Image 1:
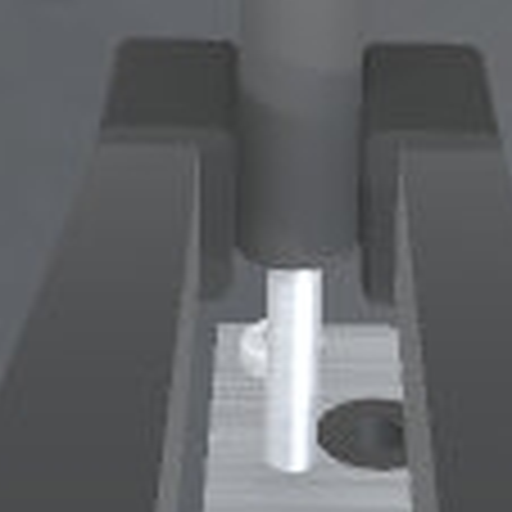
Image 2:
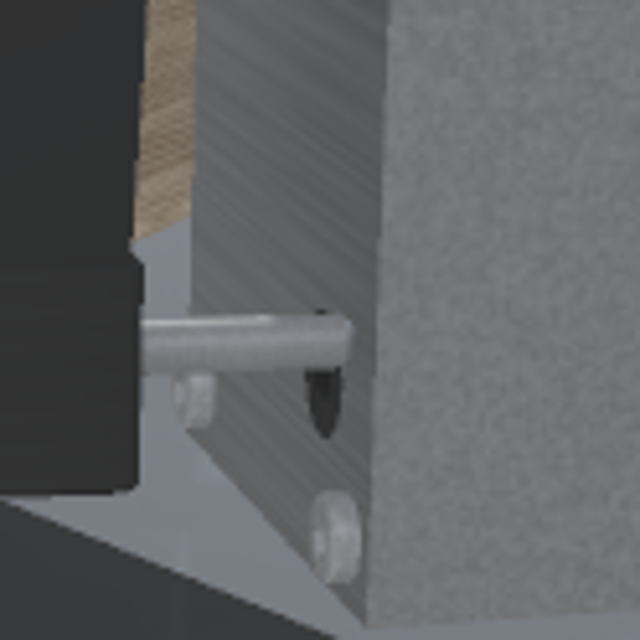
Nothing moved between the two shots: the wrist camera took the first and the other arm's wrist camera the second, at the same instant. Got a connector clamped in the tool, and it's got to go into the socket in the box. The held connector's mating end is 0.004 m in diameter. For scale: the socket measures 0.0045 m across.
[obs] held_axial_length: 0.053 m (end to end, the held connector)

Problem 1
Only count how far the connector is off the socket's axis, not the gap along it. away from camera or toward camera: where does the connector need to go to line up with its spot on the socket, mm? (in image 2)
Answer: away from camera, 7.7 mm

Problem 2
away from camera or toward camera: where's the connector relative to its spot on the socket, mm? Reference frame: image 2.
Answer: toward camera, 7.7 mm

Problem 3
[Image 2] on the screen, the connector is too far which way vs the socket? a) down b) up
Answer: b

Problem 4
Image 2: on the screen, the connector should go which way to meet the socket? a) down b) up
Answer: a

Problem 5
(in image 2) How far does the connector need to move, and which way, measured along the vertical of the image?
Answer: 2.5 mm toward the bottom
